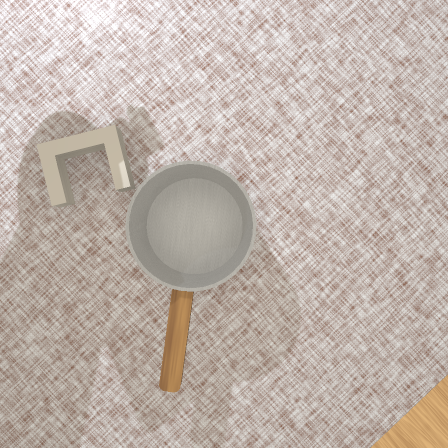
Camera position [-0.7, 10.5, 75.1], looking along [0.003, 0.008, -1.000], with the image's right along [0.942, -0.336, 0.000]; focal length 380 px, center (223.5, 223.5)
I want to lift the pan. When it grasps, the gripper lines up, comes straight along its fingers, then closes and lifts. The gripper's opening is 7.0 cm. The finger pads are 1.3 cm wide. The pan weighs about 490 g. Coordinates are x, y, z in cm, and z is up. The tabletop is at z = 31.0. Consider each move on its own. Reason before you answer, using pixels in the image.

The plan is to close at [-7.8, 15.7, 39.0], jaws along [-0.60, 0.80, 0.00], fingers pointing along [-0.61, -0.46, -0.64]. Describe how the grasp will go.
Open fingertips: [103, 180] and [164, 221]
Their height above the table: 8.0 cm
Way in: clear.
Between the pads: nothing. They close 3.0 cm to the side of it.
Answer: The fingers miss it, and close on air.

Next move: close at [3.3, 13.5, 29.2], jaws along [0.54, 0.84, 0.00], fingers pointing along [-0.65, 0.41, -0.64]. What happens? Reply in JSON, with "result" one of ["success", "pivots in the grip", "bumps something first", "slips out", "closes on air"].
Open fingertips: [240, 220] and [252, 164]
Their height above the table: -1.8 cm
Way in: a finger hits the table at [265, 230].
Answer: {"result": "bumps something first"}
